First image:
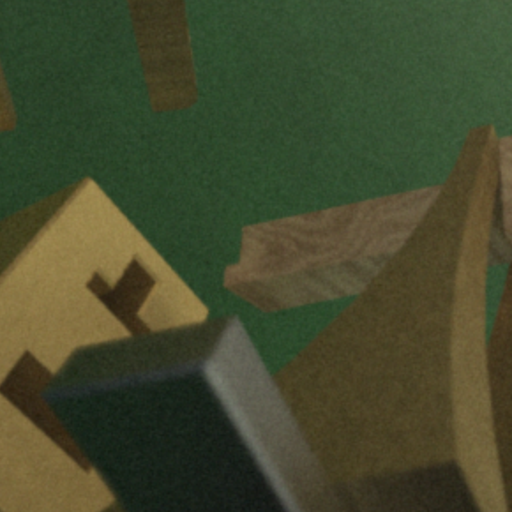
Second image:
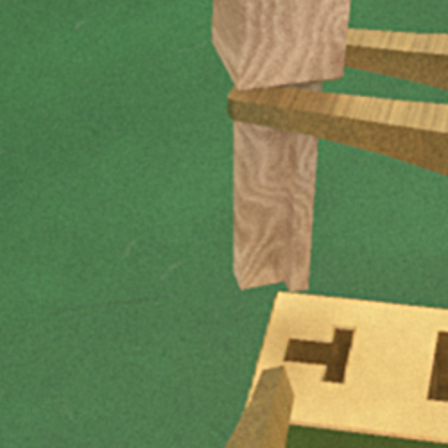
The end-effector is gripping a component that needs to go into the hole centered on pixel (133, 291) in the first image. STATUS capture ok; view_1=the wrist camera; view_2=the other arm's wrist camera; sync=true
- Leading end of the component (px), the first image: (246, 266)
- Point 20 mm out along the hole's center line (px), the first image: (228, 244)
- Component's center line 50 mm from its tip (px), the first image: (492, 214)
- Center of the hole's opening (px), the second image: (316, 351)
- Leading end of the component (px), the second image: (267, 276)
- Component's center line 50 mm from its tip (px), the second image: (274, 81)
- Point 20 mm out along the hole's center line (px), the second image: (307, 298)
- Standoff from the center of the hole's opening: 12.5 mm
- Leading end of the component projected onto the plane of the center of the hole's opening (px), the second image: (275, 309)
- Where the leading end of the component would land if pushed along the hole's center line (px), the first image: (192, 293)
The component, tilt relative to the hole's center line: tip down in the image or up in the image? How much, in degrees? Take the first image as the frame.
Up, 13 degrees
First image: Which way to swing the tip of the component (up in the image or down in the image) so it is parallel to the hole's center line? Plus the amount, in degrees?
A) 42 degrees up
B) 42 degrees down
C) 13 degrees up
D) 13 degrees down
D
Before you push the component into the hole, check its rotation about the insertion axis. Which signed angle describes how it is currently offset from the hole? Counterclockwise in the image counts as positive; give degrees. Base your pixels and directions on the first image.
+31°
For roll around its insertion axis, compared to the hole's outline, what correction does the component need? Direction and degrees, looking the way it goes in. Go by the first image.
Clockwise 31°
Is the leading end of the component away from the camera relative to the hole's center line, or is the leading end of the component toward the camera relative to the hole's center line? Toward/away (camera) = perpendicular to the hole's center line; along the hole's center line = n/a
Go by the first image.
Away
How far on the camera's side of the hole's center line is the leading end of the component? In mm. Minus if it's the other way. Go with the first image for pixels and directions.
-15.3
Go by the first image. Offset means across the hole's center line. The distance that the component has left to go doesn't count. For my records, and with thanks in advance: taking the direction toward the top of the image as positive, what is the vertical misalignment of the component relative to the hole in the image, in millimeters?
-5.1 mm
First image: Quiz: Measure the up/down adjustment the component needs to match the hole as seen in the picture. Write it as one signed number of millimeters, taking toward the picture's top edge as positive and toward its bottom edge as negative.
+5.1 mm
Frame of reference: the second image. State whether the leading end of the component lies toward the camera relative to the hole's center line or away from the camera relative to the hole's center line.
Away
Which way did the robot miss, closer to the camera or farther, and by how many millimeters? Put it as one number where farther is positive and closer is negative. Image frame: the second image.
+14.2 mm
